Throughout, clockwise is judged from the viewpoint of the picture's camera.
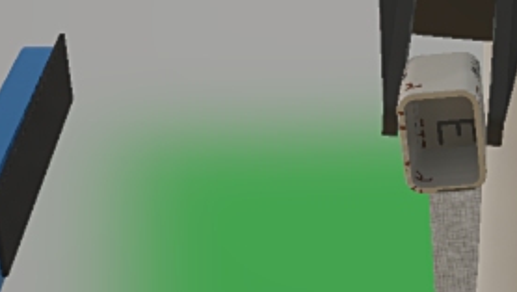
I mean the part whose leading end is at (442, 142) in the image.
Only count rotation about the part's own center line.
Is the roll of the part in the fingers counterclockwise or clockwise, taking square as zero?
counterclockwise
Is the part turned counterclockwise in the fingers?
yes
